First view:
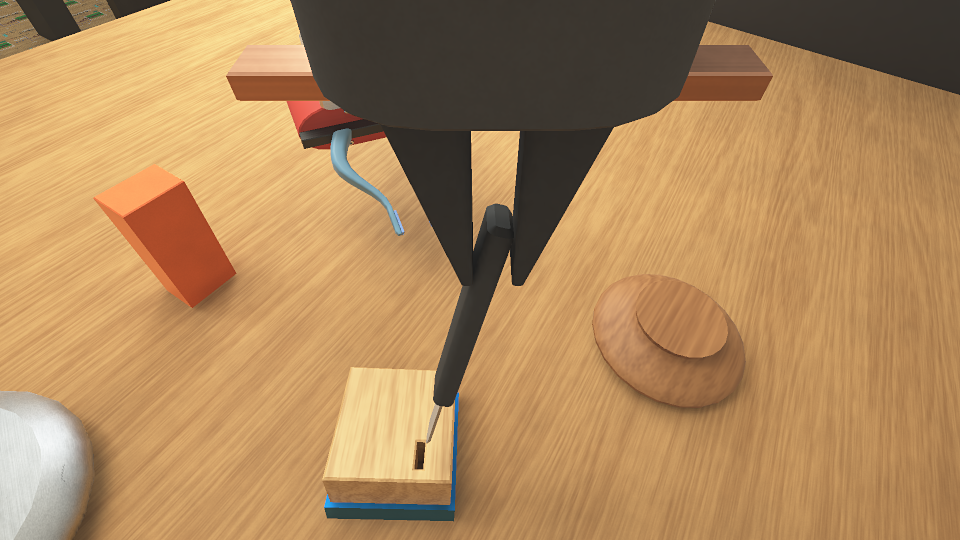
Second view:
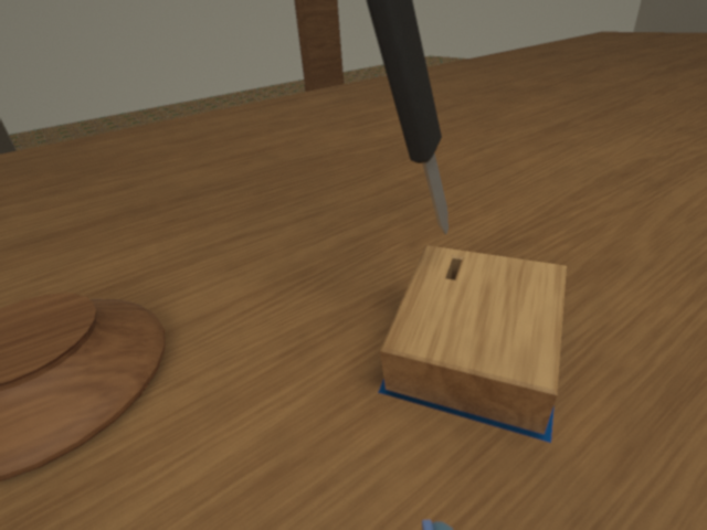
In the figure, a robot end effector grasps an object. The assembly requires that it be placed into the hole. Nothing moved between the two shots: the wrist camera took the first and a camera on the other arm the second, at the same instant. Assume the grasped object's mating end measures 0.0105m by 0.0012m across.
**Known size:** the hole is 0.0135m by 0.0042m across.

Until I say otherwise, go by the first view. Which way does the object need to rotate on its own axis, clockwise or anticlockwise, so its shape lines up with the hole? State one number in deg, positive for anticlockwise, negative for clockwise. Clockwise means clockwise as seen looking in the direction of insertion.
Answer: 0

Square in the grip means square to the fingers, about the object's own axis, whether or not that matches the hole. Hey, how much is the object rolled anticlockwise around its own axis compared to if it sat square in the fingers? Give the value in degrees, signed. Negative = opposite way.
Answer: 1

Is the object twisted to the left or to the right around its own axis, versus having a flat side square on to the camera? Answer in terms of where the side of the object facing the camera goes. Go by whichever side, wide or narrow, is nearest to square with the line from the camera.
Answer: right

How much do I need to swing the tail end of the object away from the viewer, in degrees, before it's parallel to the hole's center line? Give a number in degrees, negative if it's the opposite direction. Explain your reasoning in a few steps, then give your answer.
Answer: Tip at (426, 439)
50 mm back along its center line: (450, 370)
If it were straight, that would be at (426, 375)
The difference has a component of 5.6 px away from the viewer
At about 2.19 px/mm, that's 5.6 / 2.19 = 2.6 mm
Its tail end leans asin(2.6 / 50) = 3° that way, so its tip points toward the viewer
Answer: -3

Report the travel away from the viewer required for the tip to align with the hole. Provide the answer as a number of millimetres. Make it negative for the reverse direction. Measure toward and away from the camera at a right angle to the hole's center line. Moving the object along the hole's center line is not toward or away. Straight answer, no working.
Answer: 1.7

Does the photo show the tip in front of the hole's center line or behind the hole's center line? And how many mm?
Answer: in front, 1.7 mm

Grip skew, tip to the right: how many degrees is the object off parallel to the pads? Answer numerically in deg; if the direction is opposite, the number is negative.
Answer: -15

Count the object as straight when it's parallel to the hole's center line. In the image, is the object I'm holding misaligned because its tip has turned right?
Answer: No

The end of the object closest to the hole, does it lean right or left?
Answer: It leans left.

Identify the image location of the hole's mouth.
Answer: (420, 454)

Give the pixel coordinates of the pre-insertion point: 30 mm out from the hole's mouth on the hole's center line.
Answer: (419, 422)

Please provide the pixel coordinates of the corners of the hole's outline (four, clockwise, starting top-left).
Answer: (417, 441), (425, 441), (423, 468), (414, 468)

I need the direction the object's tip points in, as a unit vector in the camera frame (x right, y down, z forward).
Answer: [-0.25, 0.77, 0.59]

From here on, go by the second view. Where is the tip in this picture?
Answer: (446, 231)

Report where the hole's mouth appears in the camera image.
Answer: (453, 267)

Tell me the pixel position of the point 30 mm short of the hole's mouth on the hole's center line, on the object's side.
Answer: (455, 208)

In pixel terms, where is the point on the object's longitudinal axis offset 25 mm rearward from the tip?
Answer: (434, 180)

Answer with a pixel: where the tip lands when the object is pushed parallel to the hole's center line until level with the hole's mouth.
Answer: (446, 264)

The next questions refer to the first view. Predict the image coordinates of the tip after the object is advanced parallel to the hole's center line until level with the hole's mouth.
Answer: (427, 457)
